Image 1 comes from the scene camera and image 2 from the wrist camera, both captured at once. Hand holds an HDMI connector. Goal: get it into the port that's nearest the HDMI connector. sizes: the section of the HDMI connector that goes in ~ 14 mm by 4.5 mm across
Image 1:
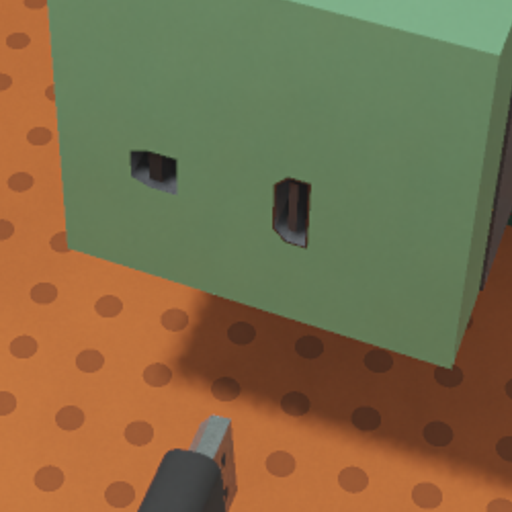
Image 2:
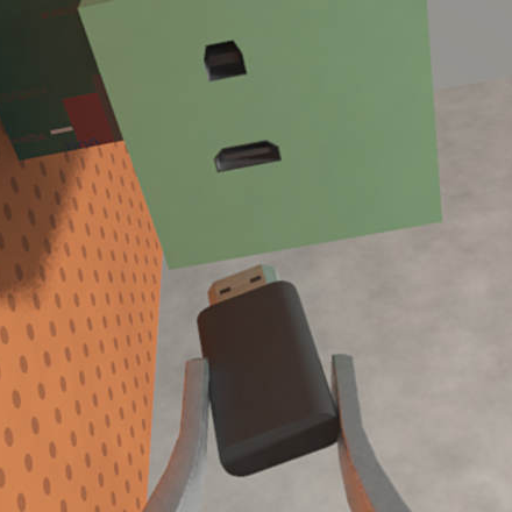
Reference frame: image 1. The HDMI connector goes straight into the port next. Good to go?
No. Tilt the HDMI connector's back end 9° away from the camera, pivoting on its tip. Turn it 7° clockwise, as seen from its back end. Shift the HDMI connector 4.8 mm left and 0.9 mm towards the camera. Then slide it straight in.
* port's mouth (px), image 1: [291, 211]
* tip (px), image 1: [219, 450]
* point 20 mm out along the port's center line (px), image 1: [245, 310]
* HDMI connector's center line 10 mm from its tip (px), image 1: [195, 504]
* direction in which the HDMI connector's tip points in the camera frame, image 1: [0.36, -0.54, 0.76]
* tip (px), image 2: [241, 280]
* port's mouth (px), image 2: [246, 155]
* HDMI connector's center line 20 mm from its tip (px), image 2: [257, 346]
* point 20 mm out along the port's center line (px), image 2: [246, 200]
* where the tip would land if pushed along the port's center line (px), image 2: [242, 173]
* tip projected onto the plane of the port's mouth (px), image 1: [318, 228]
